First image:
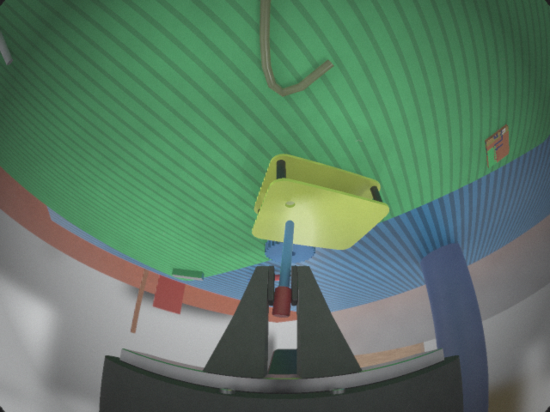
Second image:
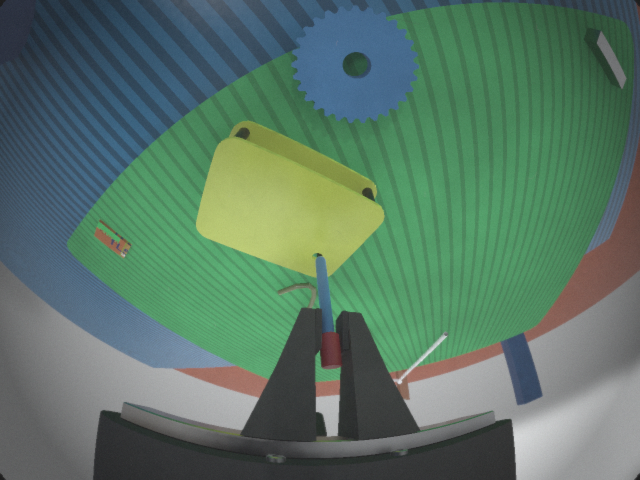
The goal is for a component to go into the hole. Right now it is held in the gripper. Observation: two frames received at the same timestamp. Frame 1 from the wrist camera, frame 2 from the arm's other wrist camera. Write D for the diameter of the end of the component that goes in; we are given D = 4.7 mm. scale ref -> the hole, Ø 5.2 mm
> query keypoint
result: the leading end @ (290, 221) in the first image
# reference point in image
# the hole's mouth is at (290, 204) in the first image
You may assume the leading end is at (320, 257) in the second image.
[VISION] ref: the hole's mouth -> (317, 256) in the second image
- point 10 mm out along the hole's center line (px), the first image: (290, 220)
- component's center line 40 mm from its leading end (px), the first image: (282, 296)
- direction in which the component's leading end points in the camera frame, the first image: [0.11, -0.76, 0.64]
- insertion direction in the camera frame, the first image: [0.01, -0.78, 0.63]
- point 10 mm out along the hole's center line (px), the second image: (317, 273)
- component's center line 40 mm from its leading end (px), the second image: (329, 343)
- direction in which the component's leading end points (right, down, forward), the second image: [-0.08, -0.74, 0.67]
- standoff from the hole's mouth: 5.9 mm
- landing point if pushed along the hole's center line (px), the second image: (320, 247)
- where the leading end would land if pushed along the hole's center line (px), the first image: (289, 212)
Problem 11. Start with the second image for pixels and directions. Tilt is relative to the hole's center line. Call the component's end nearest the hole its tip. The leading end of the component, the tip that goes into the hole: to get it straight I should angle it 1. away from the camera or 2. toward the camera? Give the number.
1
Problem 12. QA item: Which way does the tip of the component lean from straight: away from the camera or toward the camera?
The tip leans 2° toward the camera.
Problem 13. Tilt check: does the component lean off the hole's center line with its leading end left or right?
left
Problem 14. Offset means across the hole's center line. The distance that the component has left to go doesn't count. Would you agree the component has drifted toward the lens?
Yes
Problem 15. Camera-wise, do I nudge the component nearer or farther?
farther
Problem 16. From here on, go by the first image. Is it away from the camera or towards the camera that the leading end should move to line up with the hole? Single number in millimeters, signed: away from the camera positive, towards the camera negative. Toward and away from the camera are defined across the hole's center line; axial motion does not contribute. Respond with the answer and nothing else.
-6.4
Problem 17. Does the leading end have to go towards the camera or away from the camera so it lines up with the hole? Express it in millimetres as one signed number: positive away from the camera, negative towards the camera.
-6.4
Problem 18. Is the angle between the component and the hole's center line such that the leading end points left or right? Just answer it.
right
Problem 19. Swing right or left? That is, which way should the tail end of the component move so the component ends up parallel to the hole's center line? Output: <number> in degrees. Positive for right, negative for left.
5
